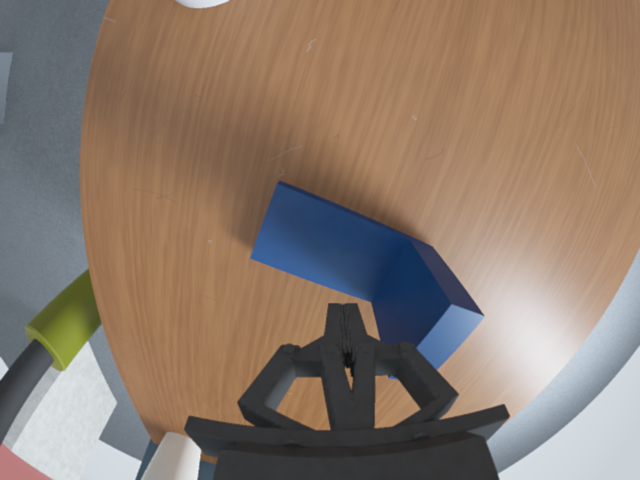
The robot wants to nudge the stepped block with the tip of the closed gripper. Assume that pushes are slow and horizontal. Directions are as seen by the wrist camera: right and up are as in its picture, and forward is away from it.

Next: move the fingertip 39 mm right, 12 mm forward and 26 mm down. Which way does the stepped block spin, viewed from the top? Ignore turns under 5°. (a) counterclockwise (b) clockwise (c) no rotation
a
